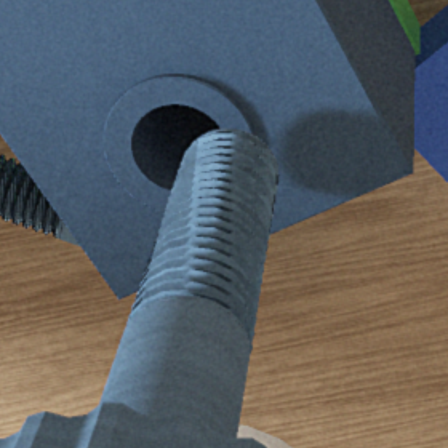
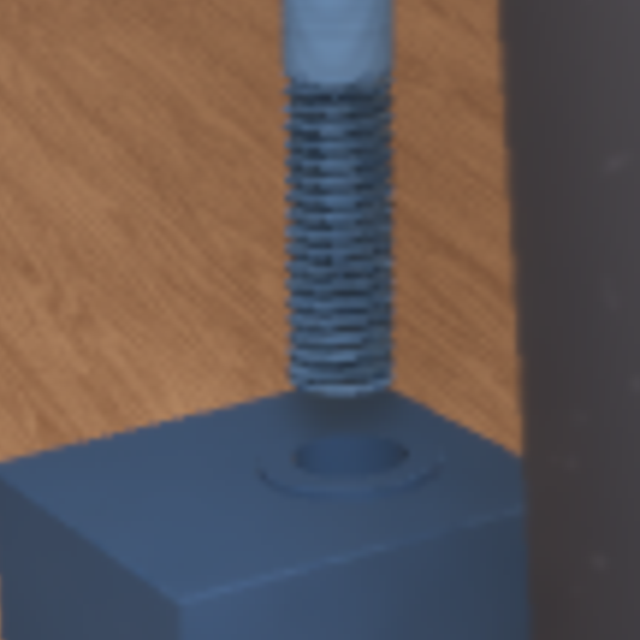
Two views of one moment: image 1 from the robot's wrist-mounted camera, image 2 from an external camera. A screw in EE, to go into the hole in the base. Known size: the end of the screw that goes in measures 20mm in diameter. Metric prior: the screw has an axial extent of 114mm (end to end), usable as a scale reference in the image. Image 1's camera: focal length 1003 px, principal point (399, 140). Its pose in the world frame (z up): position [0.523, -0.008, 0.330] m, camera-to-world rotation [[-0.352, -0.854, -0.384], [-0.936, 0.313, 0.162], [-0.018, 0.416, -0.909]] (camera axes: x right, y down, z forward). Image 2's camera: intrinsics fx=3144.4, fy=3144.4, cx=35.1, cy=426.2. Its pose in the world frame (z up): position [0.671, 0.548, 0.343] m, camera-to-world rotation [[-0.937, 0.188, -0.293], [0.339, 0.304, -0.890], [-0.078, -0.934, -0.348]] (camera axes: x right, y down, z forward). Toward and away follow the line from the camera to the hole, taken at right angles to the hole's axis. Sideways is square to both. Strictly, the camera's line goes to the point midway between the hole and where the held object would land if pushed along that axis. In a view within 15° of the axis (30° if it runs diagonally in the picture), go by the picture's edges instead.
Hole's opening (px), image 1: (179, 149)
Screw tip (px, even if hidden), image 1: (231, 169)
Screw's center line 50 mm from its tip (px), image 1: (193, 319)
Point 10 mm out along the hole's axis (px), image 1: (169, 170)
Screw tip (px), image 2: (340, 380)
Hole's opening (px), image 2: (349, 455)
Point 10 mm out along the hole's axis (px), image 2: (347, 403)
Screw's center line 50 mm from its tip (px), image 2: (338, 108)
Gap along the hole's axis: 9.7 mm
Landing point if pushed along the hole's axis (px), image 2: (343, 430)
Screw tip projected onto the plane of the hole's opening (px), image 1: (239, 149)
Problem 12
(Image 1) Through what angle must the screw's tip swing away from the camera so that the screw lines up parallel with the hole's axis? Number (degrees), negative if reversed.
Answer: 1
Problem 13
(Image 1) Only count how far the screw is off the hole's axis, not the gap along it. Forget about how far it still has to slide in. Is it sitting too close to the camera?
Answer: Yes
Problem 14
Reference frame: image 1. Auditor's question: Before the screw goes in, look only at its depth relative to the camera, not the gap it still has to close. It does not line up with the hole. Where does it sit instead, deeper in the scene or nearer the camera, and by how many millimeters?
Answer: Nearer the camera, 5.6 mm
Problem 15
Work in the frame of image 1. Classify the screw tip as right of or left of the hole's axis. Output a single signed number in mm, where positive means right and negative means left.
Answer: 11.3
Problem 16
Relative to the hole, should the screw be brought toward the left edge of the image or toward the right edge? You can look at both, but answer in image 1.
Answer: It should be brought toward the left edge.
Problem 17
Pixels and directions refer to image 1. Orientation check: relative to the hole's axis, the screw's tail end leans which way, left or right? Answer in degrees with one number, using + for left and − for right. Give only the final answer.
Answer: -3
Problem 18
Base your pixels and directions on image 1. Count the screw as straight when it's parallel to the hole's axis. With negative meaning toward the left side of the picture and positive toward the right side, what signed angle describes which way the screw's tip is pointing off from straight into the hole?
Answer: -3°
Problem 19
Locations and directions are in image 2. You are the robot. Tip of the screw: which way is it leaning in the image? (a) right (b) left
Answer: b
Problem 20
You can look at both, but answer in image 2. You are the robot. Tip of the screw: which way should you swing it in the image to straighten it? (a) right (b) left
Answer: a
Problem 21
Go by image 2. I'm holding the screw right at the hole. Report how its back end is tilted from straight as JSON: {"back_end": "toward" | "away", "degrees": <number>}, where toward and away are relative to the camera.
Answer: {"back_end": "away", "degrees": 3}
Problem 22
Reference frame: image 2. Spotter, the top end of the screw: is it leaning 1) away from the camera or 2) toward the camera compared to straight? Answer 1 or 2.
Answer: 1
